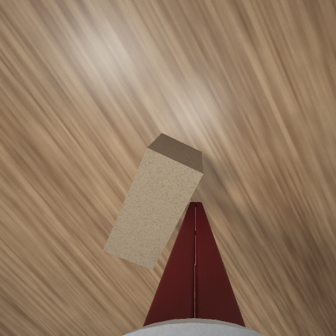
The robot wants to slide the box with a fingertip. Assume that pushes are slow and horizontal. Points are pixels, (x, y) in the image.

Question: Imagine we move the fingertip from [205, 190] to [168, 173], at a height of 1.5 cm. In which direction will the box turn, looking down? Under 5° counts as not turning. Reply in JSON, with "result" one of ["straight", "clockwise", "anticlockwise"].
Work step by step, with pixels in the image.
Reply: In the image, it goes mostly left.
The center of mass is at [157, 196]. Projected to the push's height, it's at [160, 188].
The push's line passes above the center of mass.
Pushing left, above the center of mass, turns it counterclockwise.
Answer: {"result": "anticlockwise"}
